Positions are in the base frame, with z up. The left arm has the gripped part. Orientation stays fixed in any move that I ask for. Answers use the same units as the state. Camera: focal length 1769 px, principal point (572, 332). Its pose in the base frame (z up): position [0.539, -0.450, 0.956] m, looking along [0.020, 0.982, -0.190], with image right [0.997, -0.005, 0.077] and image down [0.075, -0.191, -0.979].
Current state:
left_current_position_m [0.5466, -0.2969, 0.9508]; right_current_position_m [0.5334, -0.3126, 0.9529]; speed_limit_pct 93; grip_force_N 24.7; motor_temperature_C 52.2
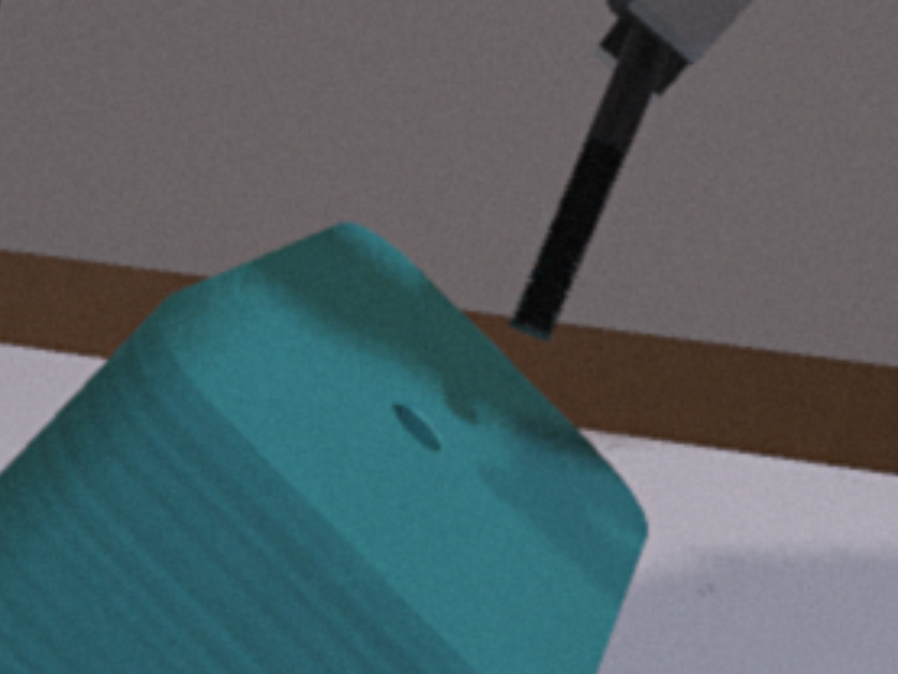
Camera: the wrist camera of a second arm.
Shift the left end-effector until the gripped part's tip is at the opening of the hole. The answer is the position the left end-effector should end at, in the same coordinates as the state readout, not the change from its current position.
[0.5380, -0.2989, 0.9426]
